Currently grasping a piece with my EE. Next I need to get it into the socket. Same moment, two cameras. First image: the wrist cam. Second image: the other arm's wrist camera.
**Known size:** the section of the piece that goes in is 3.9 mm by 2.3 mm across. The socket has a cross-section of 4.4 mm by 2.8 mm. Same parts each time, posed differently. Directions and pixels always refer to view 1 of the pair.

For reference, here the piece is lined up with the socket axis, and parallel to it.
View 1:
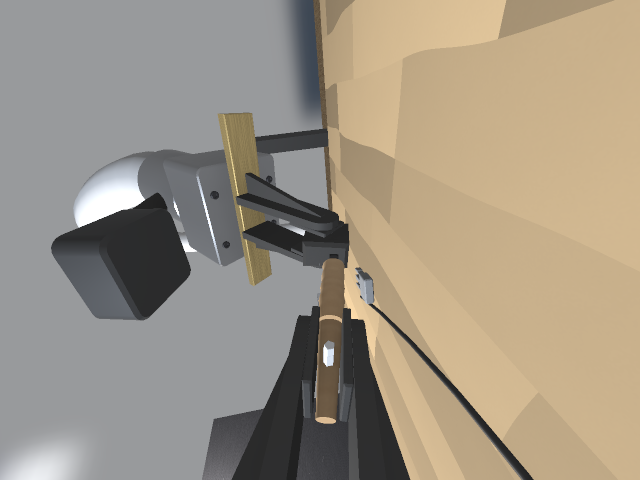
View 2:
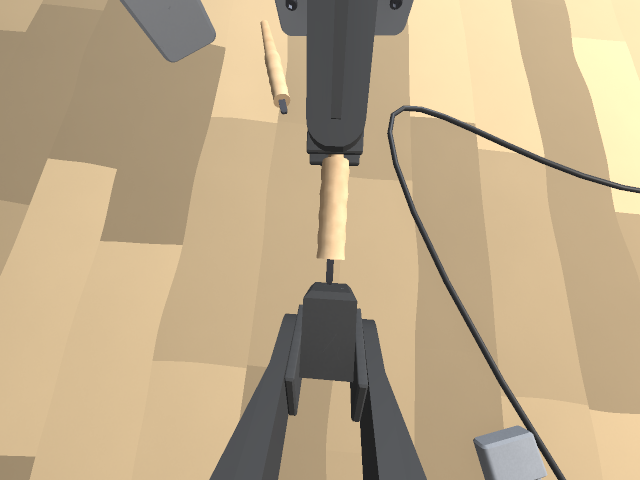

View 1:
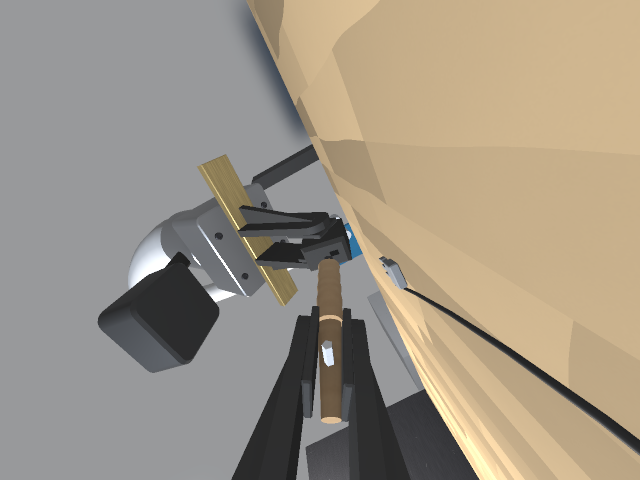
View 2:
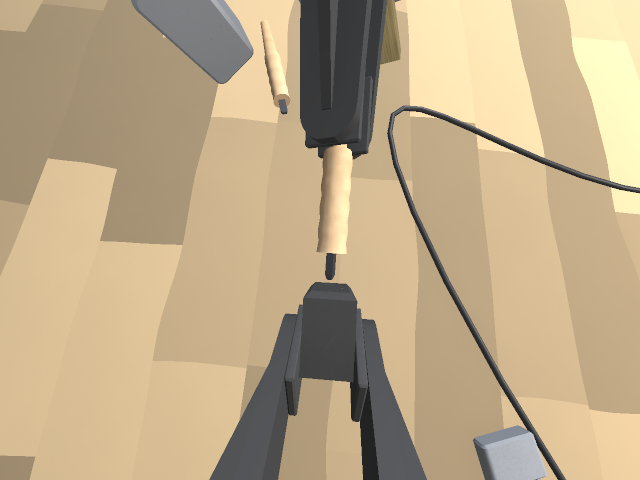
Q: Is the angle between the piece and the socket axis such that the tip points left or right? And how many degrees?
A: 0 degrees
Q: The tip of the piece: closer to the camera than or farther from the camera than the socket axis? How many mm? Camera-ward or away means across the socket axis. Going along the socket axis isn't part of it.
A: Farther, 1.0 mm

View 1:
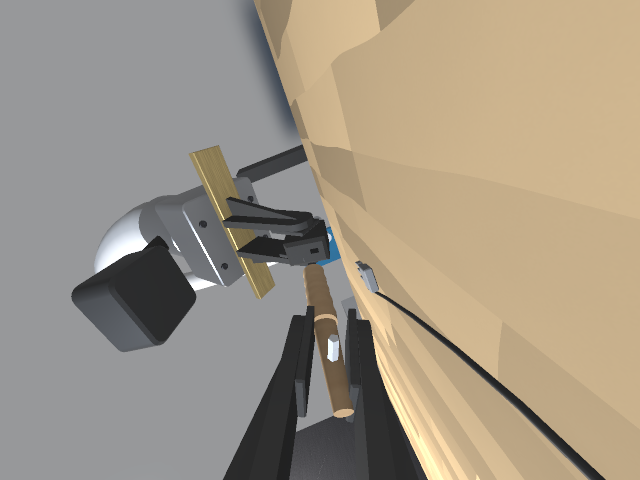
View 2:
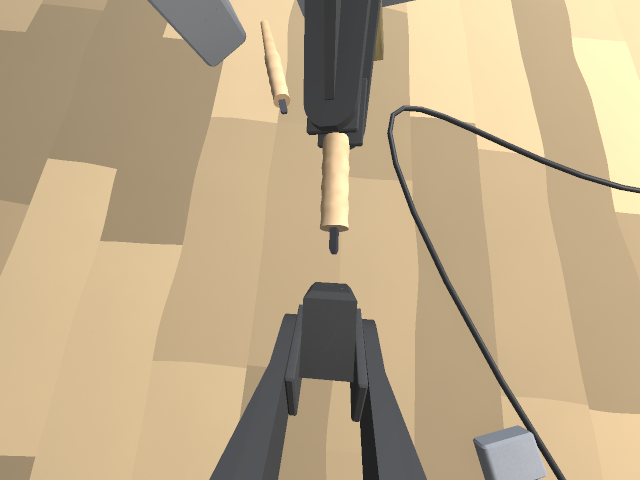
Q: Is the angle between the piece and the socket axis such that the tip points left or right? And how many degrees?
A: Left, 8 degrees
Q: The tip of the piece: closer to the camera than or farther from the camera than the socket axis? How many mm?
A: Farther, 1.3 mm

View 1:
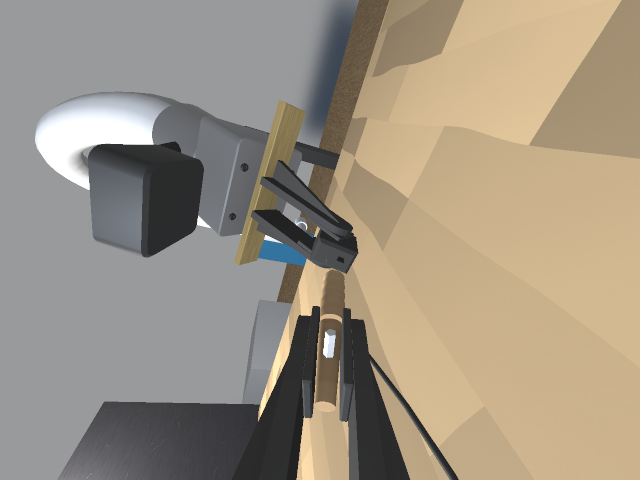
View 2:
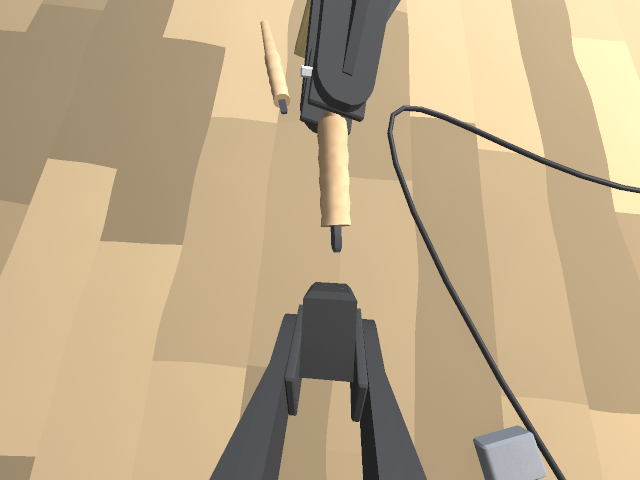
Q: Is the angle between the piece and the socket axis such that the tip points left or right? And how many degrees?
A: 0 degrees
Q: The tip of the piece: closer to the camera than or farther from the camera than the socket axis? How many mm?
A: Farther, 0.8 mm
